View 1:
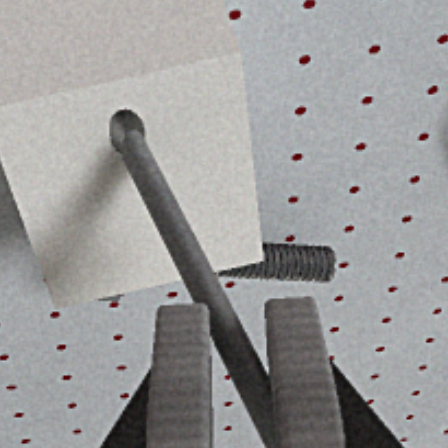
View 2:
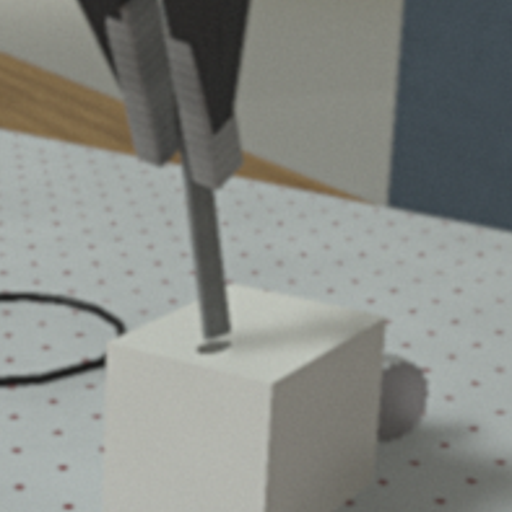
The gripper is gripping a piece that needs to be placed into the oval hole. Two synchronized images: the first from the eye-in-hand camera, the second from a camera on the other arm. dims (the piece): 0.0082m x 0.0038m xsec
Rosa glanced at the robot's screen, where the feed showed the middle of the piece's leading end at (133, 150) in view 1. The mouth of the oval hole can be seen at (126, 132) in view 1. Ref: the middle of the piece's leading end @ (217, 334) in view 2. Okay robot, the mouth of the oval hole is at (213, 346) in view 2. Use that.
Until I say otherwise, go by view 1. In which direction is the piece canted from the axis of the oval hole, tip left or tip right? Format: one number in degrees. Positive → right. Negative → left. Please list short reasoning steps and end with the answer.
Tip at (133, 150)
30 mm back along its center line: (217, 313)
If it were straight, that would be at (172, 327)
The difference has a component of 46.6 px right
At about 8.1 px/mm, that's 46.6 / 8.1 = 5.8 mm
Its back end leans asin(5.8 / 30) = 11° that way, so its tip points left
Answer: -11
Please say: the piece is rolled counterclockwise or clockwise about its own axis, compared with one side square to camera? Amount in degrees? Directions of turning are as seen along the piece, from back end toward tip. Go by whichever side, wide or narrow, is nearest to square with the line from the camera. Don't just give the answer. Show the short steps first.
Across its tip, its midline runs from (121, 154) to (146, 146)
Square to the camera, that would run from (122, 156) to (145, 144)
So it's rolled about 12° clockwise
Answer: Clockwise, 12°
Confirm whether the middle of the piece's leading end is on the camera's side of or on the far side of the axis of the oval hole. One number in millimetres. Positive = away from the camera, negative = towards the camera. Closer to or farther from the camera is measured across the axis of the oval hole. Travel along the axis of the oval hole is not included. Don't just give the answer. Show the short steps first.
View 1: tip at (133, 150), oval hole at (126, 132)
View 2: tip at (217, 334), oval hole at (213, 346)
Let g be the gap along the axis, d the offset away from view 1's camera, and s the offset to the right in view 1
s ≈ 0.4 mm
In view 1 it looks 2.6 mm out along the axis: 0.73 g + 0.68 d = 2.6
In view 2 it looks 2.4 mm out along the axis: 0.94 g + 0.29 d + 0.17 s = 2.4
Solving: g = 1.9 mm, d = 1.7 mm
Answer: 1.7
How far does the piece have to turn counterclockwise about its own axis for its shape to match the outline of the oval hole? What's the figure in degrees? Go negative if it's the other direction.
3
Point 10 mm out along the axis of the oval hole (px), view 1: (138, 185)
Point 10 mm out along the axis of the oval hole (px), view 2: (216, 297)
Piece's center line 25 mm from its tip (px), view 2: (201, 206)
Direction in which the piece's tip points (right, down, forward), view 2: [0.13, 0.97, 0.18]
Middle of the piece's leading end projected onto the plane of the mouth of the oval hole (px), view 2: (216, 343)
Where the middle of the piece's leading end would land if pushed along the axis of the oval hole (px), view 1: (131, 140)
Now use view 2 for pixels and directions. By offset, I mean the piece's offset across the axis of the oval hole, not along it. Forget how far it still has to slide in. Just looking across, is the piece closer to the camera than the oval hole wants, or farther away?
farther away
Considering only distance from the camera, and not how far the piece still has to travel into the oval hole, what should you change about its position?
Move it closer to the camera
